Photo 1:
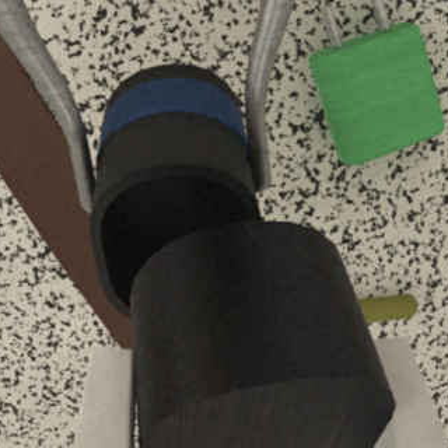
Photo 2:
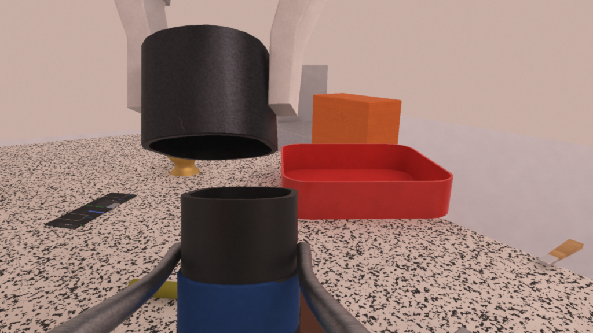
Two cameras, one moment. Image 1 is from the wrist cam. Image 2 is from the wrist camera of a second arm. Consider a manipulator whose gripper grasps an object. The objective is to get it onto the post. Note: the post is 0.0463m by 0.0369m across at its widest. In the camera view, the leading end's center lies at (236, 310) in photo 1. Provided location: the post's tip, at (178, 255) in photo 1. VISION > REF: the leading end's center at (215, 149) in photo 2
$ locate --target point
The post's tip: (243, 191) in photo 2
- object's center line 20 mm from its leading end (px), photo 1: (253, 394)
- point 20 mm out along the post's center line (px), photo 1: (180, 319)
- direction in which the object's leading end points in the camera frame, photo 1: [-0.07, -0.53, 0.84]
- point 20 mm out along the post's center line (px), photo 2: (243, 133)
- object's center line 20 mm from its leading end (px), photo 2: (214, 95)
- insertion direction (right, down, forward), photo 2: [-0.01, 1.00, 0.02]
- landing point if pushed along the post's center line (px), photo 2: (215, 190)
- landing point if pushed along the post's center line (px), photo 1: (230, 265)
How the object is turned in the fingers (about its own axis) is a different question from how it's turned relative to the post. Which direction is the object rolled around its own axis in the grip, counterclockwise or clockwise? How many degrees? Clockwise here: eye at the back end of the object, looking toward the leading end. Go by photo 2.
0.0°
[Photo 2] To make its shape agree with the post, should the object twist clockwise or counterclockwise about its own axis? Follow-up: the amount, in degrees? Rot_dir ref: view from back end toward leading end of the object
counterclockwise, 6.3°
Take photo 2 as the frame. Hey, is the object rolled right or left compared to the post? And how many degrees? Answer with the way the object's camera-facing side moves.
left, 6.3°
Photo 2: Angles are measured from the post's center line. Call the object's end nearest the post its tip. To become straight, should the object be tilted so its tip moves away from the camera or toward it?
It should be tilted so its tip moves away from the camera.
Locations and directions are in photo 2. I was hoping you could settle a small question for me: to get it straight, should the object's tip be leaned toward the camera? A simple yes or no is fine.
No
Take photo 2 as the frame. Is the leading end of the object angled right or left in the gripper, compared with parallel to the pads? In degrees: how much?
right, 4.3°
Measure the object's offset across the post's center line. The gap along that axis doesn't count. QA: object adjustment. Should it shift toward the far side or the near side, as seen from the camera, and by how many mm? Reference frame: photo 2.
Near side, 6.7 mm
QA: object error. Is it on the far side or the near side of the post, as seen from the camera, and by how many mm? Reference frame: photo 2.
Far side, 6.7 mm
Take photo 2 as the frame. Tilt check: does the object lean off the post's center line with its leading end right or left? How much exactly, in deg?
right, 1.7°
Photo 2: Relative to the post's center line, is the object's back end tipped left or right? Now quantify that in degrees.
left, 1.7°
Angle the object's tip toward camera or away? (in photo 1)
away
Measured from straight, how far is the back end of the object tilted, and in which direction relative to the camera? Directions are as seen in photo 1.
8.6°, away from the camera
